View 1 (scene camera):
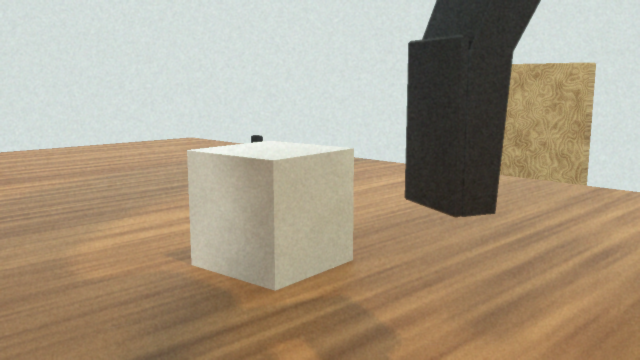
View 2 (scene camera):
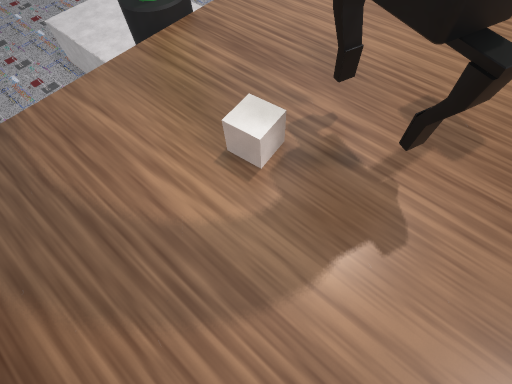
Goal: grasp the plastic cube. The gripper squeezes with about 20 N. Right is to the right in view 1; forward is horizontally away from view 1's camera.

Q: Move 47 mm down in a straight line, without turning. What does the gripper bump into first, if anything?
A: The table
